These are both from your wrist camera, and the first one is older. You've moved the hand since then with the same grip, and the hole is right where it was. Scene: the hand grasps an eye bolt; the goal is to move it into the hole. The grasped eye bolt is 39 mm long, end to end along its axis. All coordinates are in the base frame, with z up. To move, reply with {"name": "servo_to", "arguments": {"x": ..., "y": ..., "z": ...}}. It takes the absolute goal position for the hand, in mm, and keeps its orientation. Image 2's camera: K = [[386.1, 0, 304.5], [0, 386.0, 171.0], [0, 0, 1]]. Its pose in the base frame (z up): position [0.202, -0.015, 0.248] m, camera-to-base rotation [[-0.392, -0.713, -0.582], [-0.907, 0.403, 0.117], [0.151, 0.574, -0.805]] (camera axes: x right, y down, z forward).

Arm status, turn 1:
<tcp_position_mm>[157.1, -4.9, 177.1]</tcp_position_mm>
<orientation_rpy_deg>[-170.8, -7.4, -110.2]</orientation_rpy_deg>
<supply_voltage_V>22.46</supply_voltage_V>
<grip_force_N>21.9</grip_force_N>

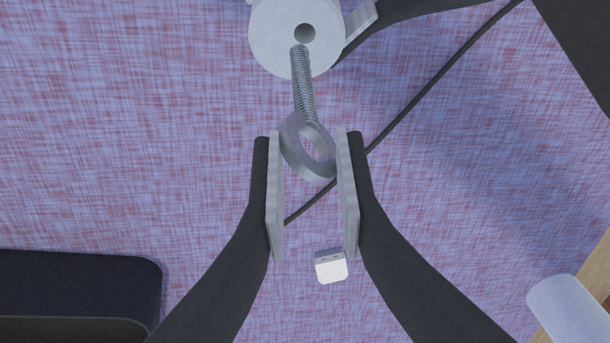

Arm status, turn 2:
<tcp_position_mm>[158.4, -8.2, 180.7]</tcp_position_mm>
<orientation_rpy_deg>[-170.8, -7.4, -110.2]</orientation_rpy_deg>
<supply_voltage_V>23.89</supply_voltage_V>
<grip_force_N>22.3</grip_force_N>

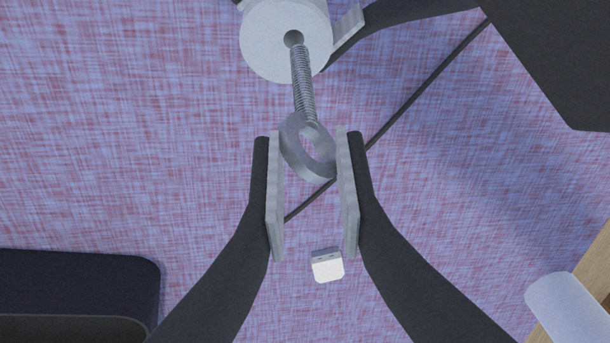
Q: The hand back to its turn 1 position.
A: {"name": "servo_to", "arguments": {"x": 157.1, "y": -4.9, "z": 177.1}}
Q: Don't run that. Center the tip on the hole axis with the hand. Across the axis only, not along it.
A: {"name": "servo_to", "arguments": {"x": 156.3, "y": -6.1, "z": 180.1}}
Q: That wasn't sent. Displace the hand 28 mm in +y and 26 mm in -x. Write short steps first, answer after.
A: Now at [158.4, -8.2, 180.7]
Move by [-26.0, 28.0, 0.0]
x: 158.4 - 26.0 = 132.4
y: -8.2 + 28.0 = 19.8
z: 180.7 + 0.0 = 180.7
So: {"name": "servo_to", "arguments": {"x": 132.4, "y": 19.8, "z": 180.7}}
